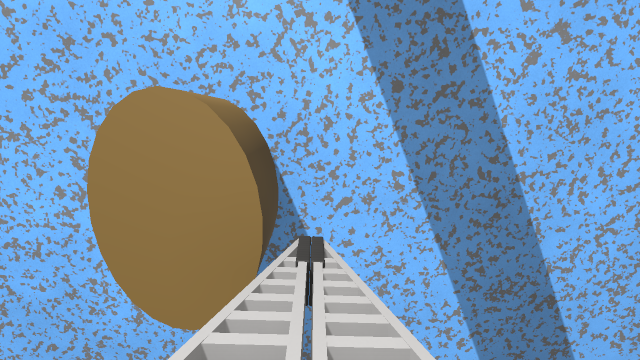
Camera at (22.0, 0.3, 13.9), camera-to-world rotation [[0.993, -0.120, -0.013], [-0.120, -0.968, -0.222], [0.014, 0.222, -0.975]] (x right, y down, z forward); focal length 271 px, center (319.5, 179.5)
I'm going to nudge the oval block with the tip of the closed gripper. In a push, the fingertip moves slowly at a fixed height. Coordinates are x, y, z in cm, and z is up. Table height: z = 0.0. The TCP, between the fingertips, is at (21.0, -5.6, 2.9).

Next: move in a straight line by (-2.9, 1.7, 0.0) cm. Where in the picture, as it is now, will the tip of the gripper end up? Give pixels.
(238, 227)

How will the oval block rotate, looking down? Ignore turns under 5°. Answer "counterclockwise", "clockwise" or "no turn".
no turn

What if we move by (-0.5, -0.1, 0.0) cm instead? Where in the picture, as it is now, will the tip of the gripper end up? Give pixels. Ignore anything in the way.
(299, 258)

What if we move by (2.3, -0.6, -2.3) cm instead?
(356, 239)

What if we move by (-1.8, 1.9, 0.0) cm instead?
(262, 219)

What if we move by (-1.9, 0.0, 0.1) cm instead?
(267, 261)

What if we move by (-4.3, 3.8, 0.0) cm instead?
(195, 183)

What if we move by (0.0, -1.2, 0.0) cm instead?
(313, 279)
